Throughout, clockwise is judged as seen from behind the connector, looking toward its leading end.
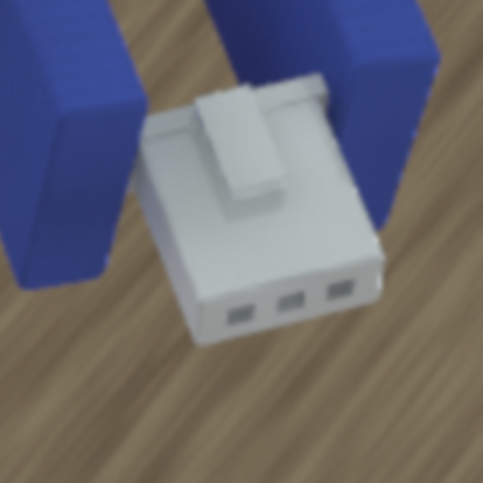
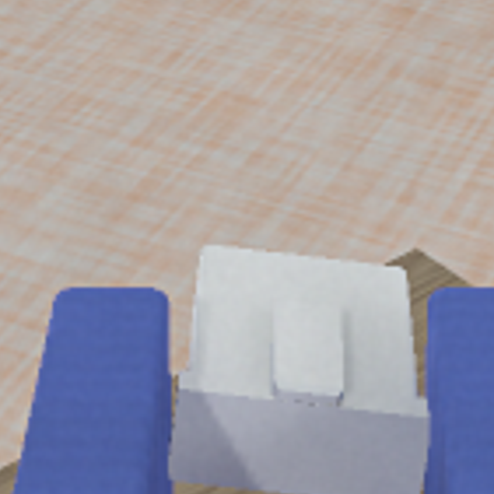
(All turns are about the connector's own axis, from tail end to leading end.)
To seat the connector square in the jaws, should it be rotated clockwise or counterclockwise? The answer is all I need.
Counterclockwise

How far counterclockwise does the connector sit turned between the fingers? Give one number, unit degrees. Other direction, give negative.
-8
